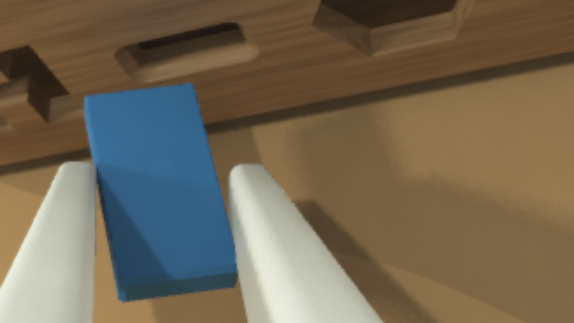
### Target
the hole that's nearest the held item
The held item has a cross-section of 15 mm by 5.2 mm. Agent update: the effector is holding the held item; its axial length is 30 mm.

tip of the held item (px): (138, 97)
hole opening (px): (186, 53)
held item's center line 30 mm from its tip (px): (179, 285)
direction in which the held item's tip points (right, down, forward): [-0.15, -0.79, 0.59]
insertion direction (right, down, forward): [0.05, -0.85, 0.52]
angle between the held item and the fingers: 36°
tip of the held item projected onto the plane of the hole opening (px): (139, 65)
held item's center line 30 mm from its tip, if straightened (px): (128, 298)
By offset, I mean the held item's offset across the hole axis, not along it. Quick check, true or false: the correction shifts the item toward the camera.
True
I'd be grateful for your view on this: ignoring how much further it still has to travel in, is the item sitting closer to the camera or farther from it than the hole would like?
farther
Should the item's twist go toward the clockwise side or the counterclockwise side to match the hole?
counterclockwise
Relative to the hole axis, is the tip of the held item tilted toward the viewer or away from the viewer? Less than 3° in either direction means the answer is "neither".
away
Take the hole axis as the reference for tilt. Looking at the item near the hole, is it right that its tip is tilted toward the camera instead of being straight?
No
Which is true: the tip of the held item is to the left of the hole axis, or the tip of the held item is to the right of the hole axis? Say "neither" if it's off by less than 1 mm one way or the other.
left
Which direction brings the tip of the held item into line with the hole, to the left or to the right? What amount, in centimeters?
right, 0.6 cm
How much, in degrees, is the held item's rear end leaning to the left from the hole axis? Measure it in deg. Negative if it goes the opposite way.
-12
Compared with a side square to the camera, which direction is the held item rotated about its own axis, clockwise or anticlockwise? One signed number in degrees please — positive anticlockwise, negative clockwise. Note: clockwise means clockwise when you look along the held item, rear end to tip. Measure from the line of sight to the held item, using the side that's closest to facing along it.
-9
